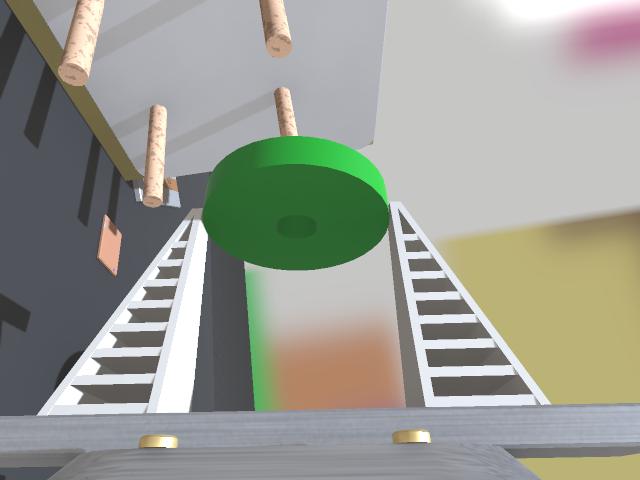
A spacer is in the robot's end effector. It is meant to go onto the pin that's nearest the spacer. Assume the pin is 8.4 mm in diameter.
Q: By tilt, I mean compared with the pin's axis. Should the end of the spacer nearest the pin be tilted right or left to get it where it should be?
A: left
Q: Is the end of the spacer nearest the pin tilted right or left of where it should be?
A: right
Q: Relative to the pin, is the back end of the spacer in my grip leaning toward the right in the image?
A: No
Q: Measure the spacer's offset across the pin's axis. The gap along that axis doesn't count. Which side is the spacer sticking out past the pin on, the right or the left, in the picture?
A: left
